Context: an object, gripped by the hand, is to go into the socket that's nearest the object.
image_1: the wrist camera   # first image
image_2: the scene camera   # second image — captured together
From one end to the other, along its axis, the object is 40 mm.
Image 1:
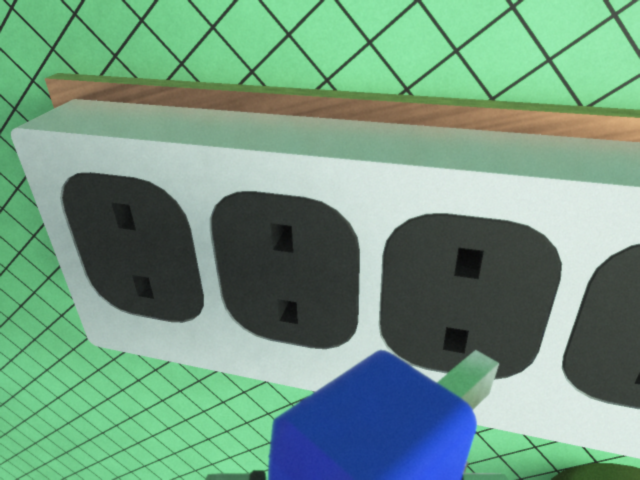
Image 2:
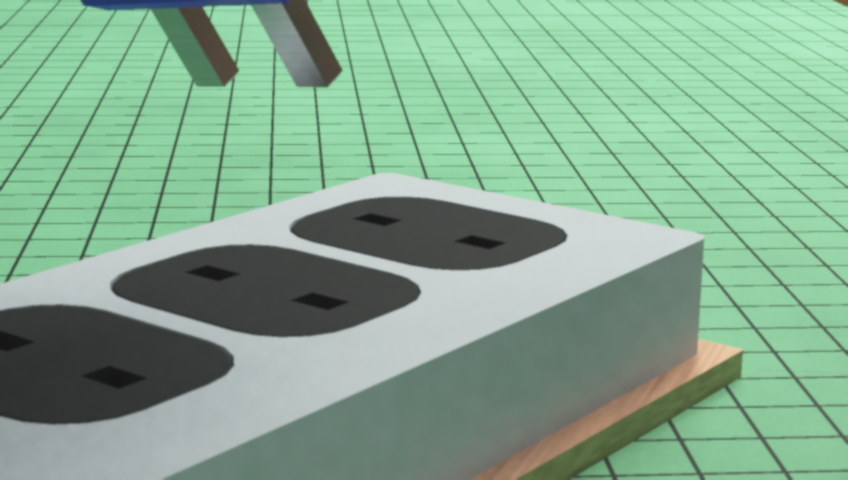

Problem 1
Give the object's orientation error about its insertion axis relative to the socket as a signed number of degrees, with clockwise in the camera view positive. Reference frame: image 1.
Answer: 2°
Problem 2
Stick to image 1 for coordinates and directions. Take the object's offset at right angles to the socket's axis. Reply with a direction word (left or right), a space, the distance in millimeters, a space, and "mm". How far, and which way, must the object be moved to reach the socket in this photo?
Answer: left 2.6 mm
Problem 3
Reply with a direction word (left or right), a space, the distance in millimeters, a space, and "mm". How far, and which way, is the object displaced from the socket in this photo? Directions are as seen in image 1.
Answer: right 2.6 mm
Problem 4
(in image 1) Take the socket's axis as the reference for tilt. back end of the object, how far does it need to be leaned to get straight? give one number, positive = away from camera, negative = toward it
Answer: +13°
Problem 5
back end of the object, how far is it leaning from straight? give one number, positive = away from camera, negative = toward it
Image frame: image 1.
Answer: -13°
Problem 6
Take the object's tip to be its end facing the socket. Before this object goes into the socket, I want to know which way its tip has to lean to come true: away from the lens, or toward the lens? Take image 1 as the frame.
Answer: Toward the lens
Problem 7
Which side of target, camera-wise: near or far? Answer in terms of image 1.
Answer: Near.
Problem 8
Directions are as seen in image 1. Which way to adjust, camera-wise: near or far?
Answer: Far.
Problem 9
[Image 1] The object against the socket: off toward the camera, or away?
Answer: toward the camera
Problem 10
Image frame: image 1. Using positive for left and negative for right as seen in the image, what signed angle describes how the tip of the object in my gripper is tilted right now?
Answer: -28°
